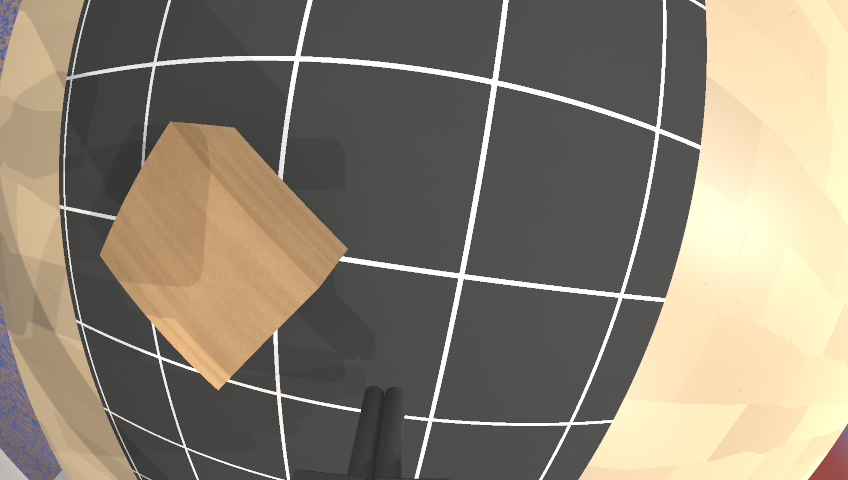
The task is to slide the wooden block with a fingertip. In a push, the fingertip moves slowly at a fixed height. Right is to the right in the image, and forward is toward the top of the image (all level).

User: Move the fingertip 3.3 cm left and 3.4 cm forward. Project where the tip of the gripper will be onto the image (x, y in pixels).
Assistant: (265, 297)

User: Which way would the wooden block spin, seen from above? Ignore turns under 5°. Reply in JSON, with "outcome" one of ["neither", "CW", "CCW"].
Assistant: {"outcome": "neither"}

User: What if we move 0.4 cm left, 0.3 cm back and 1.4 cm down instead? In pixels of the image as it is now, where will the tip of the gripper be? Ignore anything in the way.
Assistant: (378, 380)
